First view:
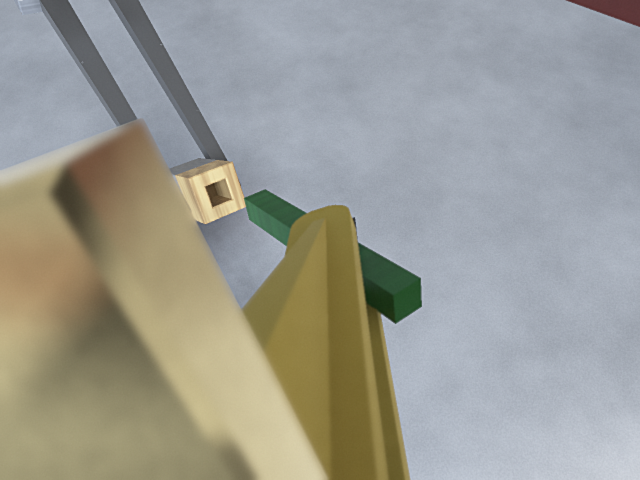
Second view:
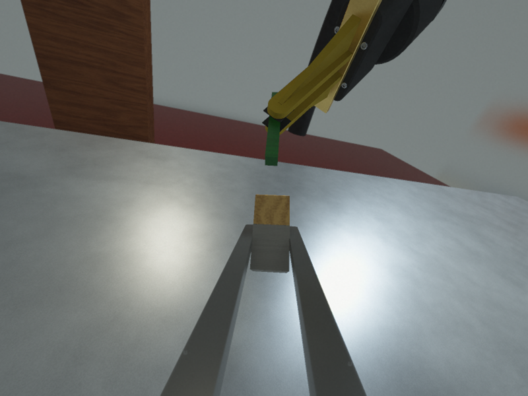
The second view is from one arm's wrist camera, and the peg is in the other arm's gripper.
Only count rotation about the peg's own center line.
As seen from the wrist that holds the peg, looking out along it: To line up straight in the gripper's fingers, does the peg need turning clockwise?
no
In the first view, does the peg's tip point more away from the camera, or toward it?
away
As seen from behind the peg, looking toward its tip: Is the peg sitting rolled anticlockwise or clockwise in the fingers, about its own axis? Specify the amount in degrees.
6 deg clockwise
